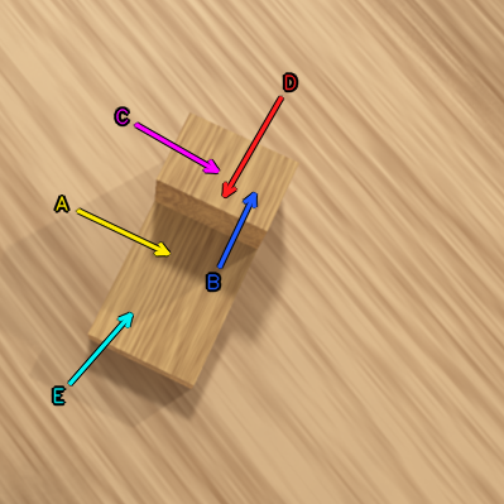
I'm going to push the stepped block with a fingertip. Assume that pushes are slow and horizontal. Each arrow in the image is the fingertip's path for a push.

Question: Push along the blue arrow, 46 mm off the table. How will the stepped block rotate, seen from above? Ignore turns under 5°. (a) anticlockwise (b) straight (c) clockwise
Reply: a
